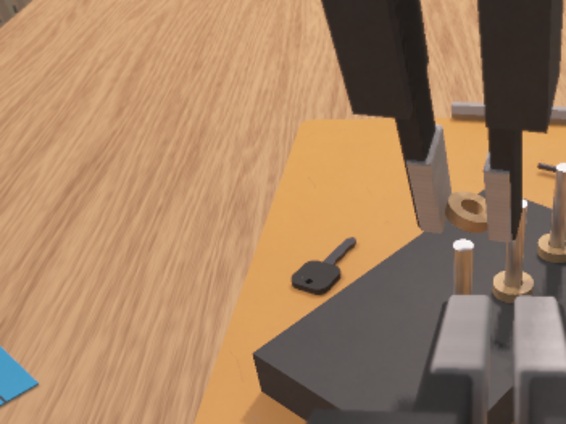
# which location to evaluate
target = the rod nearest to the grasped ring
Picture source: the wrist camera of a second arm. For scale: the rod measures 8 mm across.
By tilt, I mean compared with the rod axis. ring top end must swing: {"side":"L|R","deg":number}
{"side":"L","deg":18}

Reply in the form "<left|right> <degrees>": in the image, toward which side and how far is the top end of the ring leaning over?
right 18

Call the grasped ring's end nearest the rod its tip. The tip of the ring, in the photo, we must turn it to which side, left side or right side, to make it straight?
right

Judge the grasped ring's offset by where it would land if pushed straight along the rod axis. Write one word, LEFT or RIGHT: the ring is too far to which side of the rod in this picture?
RIGHT

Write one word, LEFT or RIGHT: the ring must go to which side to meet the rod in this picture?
LEFT

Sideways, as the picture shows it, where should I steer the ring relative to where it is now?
Further left
